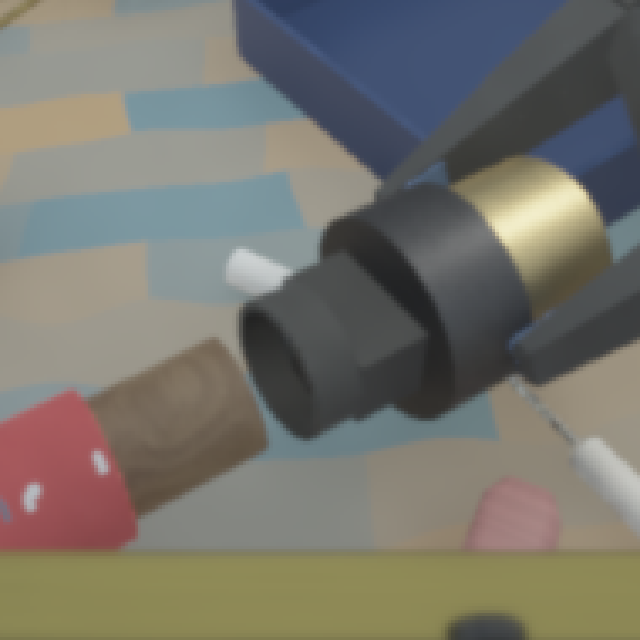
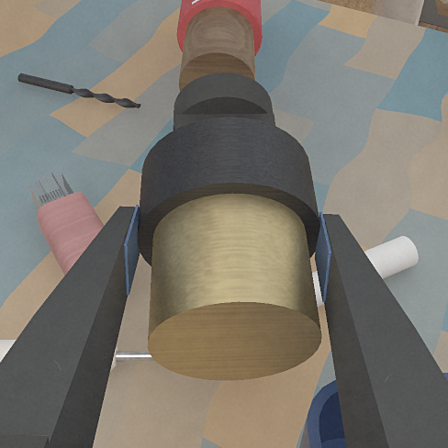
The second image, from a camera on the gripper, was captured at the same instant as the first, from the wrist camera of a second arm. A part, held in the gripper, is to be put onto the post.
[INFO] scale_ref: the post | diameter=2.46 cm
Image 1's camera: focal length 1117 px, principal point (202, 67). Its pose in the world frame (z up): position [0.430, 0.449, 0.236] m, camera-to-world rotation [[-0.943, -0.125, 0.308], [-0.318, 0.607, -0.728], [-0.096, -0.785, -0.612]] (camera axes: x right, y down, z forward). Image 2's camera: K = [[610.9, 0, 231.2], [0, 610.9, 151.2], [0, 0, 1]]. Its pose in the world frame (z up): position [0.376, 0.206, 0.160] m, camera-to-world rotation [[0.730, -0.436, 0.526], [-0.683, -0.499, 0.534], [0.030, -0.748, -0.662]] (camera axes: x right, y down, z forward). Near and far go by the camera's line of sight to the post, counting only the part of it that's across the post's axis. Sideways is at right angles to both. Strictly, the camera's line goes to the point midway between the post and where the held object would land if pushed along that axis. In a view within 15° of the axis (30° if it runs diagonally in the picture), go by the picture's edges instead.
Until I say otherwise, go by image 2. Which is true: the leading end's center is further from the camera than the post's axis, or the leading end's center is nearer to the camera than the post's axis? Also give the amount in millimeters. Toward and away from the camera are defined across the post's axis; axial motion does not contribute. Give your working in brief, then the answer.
Image 2: leading end at (222, 110), post at (217, 85)
Image 1: leading end at (275, 371), post at (237, 393)
Let g be the gap along the axis, d the offset away from image 2's camera, and s the offset to the right in image 2
s ≈ 2.1 mm
In image 2 it looks 7.4 mm out along the axis: 0.58 g + 0.82 d - 0.01 s = 7.4
In image 1 it looks 9.0 mm out along the axis: 0.97 g - 0.19 d - 0.13 s = 9.0
Solving: g = 10.0 mm, d = 2.0 mm
Answer: 2.0 mm further
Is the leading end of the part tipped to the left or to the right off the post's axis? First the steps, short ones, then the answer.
Leading end at (222, 110)
50 mm back along its center line: (229, 245)
If it were straight, that would be at (218, 233)
The difference has a component of 11.8 px to the right
At about 3.98 px/mm, that's 11.8 / 3.98 = 3.0 mm
Its tail end leans asin(3.0 / 50) = 3° that way, so its leading end points to the left
Answer: left
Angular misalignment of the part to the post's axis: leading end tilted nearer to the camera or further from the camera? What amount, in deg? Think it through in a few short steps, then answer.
Leading end at (222, 110)
50 mm back along its center line: (229, 245)
If it were straight, that would be at (218, 233)
The difference has a component of 12.5 px further from the camera
At about 2.6 px/mm, that's 12.5 / 2.6 = 4.8 mm
Its tail end leans asin(4.8 / 50) = 6° that way, so its leading end points nearer to the camera
Answer: 6° nearer
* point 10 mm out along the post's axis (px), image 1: (280, 371)
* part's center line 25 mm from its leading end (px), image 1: (371, 322)
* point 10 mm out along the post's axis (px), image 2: (216, 104)
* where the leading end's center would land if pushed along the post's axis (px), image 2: (223, 91)
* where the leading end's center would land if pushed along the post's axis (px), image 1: (233, 392)
